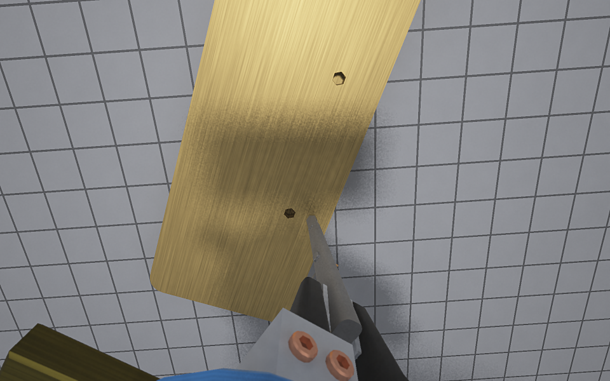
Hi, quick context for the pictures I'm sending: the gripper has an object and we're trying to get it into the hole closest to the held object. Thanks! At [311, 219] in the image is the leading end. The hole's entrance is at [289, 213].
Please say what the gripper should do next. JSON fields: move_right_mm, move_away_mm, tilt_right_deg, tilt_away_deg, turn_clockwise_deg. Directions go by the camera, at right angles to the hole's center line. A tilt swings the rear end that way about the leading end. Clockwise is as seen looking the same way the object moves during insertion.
{"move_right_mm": -10.8, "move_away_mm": -1.4, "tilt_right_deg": -5, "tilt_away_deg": 0, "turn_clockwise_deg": -14}
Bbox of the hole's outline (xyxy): [284, 208, 295, 218]
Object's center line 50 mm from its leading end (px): [329, 280]
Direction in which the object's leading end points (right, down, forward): [-0.10, -0.33, 0.94]
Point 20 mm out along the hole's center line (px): [288, 232]
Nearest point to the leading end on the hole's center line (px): [289, 217]
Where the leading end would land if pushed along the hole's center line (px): [311, 215]
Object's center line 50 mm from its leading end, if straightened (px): [316, 281]
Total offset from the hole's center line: 10.9 mm
